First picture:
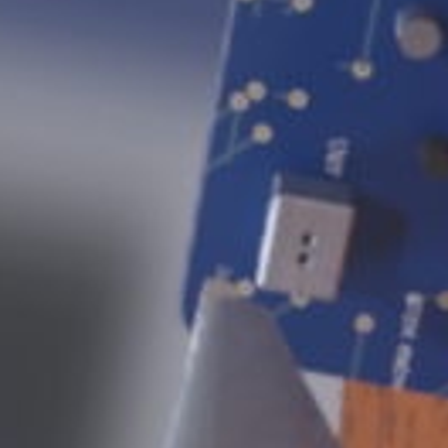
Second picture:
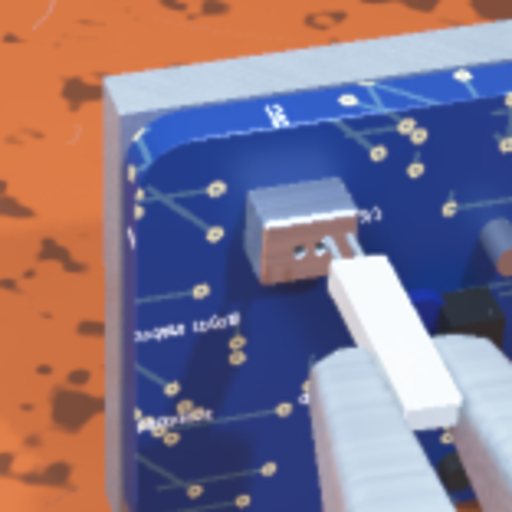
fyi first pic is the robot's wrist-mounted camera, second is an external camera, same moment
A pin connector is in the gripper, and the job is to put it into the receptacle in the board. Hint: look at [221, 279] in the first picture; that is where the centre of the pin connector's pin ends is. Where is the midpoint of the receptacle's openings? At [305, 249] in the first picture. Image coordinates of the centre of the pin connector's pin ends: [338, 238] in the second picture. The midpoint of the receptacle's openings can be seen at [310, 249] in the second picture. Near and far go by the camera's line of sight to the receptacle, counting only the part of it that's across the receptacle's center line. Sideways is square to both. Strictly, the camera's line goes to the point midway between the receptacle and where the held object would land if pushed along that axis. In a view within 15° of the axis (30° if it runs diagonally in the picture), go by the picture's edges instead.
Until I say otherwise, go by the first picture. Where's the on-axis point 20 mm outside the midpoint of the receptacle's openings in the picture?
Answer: [305, 339]
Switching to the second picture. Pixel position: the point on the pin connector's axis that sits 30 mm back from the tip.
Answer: [427, 409]
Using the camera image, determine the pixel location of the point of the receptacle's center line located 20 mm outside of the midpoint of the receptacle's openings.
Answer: [365, 356]
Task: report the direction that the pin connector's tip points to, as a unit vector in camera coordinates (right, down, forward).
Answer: [-0.24, -0.63, 0.73]
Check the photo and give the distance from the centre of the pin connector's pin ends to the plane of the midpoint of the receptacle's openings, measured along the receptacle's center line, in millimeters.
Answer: 10.1 mm
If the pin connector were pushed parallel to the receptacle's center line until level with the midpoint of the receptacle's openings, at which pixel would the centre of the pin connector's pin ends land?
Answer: [311, 186]
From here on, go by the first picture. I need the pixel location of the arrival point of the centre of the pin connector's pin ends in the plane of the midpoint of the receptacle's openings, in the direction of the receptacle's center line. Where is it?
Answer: [226, 238]
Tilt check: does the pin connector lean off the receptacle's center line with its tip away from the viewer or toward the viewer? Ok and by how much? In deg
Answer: Unclear from this view: somewhere between 31° toward and 4° away. I'd look again from closer, or from another side.
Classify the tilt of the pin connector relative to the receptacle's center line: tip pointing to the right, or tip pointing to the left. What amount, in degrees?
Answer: Can't tell exactly from this view: probably between 22° left and 13° right. A closer look or another angle would help.
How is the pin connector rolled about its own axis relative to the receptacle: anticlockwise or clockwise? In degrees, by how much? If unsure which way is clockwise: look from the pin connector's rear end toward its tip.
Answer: clockwise, 3°
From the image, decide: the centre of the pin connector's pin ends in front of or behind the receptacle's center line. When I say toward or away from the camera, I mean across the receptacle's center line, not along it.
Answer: in front
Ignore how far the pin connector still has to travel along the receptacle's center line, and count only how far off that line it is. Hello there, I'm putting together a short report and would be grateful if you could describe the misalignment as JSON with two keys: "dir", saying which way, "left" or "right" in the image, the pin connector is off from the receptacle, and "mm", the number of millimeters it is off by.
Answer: {"dir": "left", "mm": 9.0}
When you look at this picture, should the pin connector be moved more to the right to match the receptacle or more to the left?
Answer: right
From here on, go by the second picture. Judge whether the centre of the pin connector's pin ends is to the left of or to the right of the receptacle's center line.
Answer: right
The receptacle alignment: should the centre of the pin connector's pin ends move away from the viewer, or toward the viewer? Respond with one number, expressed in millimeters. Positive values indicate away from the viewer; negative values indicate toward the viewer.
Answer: 8.4
